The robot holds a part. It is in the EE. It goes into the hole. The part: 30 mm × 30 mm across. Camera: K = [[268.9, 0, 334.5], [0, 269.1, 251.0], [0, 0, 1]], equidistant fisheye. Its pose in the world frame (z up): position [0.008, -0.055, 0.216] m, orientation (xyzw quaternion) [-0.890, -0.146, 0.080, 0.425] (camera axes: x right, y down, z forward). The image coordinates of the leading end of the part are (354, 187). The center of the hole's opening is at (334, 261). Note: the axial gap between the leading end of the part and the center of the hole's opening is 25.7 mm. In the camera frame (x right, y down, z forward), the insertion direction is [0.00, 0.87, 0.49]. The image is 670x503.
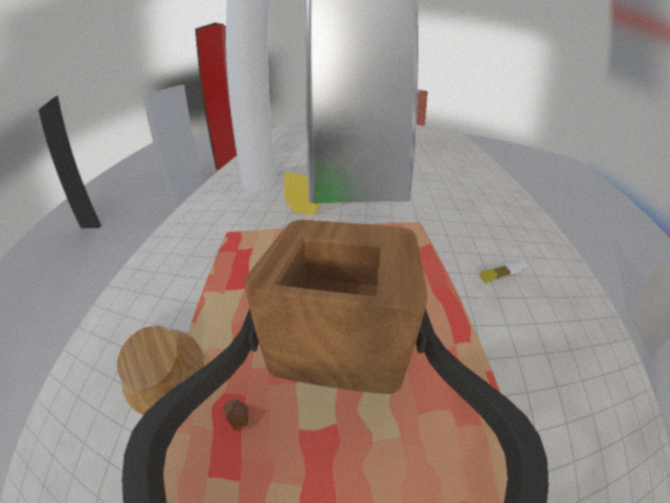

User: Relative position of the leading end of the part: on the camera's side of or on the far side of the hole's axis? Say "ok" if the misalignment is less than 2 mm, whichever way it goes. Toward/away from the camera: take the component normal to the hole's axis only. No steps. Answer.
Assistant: Far side
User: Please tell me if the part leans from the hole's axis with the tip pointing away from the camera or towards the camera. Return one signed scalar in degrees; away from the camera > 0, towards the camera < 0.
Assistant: 0
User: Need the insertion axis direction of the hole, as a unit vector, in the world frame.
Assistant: [0.04, -0.16, -0.99]
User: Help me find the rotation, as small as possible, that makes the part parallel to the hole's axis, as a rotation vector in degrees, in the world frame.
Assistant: [0, 0, 0]
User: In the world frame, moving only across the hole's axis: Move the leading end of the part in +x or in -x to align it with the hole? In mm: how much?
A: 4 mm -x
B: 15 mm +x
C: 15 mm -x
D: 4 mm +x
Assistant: A
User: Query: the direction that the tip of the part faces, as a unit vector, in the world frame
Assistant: [0.04, -0.16, -0.99]
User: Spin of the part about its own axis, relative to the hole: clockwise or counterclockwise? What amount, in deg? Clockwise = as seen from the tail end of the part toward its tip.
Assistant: Counterclockwise, 15 degrees
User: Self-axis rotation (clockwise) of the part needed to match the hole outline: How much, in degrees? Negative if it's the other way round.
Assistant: 15
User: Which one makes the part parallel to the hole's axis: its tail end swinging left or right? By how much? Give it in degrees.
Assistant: 0 degrees
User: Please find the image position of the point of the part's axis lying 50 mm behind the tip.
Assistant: (355, 36)
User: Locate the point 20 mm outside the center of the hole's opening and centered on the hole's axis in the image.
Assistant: (334, 208)
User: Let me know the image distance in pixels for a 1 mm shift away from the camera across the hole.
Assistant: 1.5
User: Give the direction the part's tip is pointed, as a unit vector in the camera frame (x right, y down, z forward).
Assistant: [0.00, 0.87, 0.49]
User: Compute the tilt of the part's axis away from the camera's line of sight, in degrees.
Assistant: 74 degrees
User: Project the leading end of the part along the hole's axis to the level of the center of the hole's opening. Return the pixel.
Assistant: (352, 254)
